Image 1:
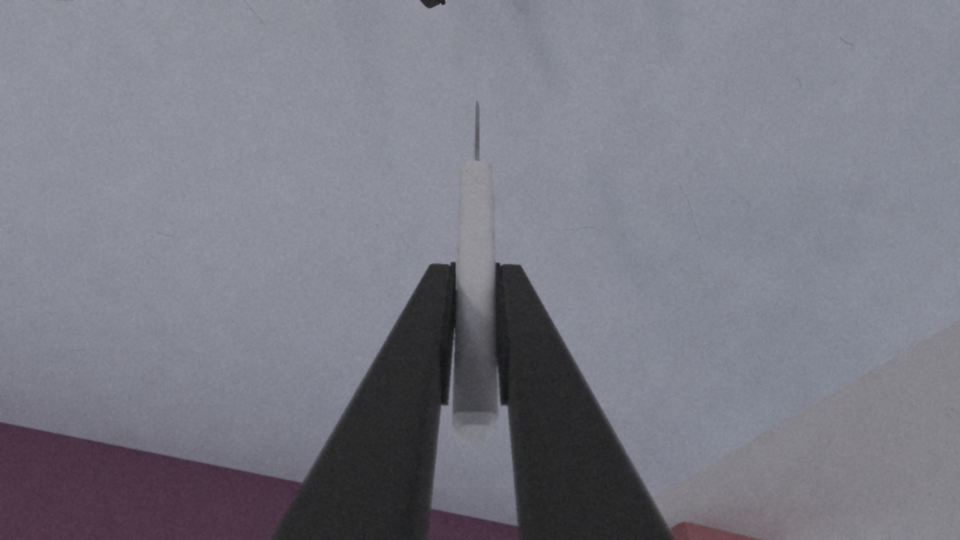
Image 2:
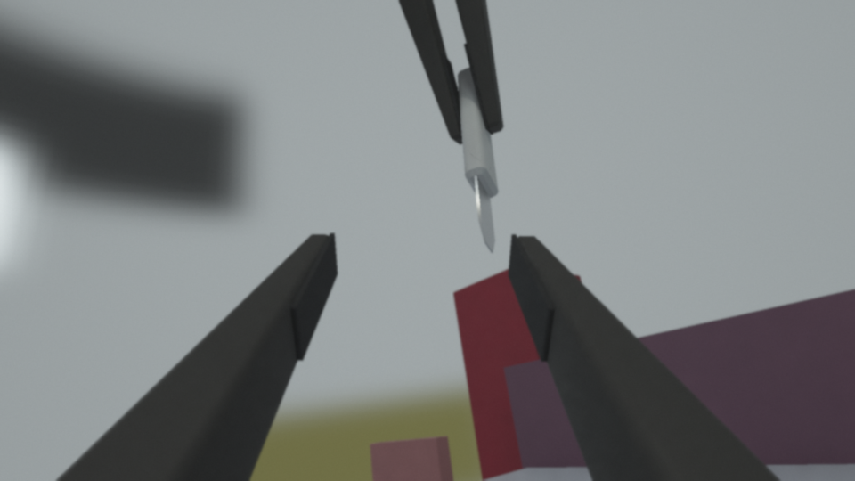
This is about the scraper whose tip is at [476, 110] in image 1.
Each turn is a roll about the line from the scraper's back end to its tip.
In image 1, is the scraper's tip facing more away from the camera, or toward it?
Away
